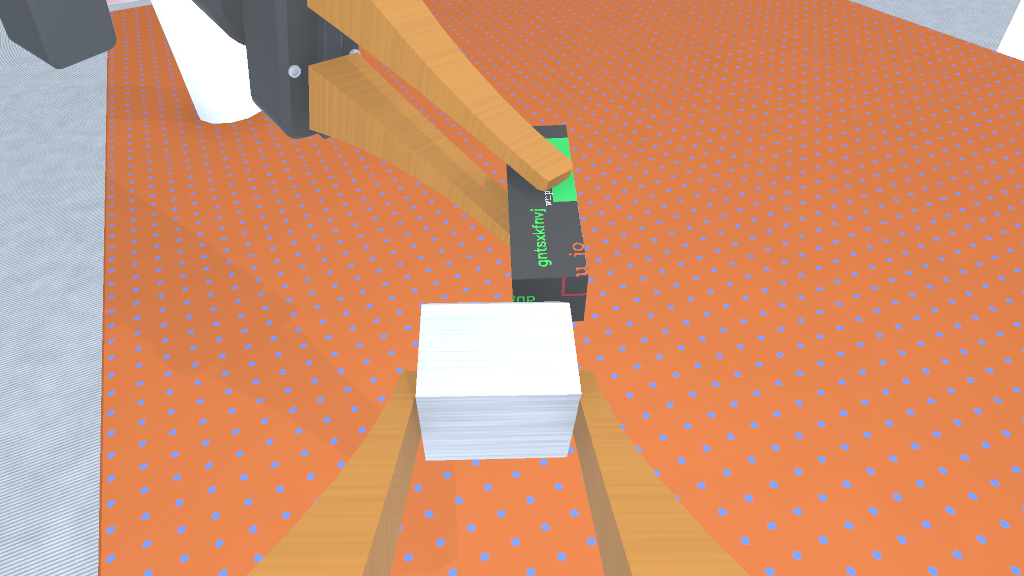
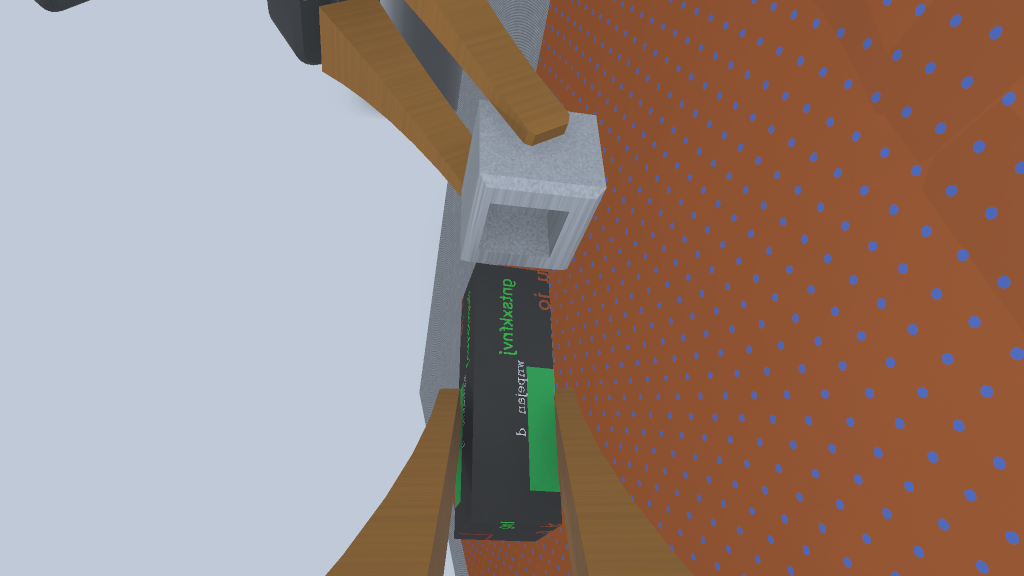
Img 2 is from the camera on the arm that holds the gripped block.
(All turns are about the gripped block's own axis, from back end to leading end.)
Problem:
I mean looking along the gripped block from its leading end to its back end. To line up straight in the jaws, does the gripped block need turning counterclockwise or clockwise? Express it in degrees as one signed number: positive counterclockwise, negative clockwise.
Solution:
-15
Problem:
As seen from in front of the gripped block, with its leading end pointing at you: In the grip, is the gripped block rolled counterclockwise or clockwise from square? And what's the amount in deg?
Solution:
15 degrees counterclockwise
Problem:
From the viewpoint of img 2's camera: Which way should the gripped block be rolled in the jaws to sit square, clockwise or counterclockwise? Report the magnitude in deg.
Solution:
15 degrees counterclockwise
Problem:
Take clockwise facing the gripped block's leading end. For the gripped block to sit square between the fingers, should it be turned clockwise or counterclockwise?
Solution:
clockwise
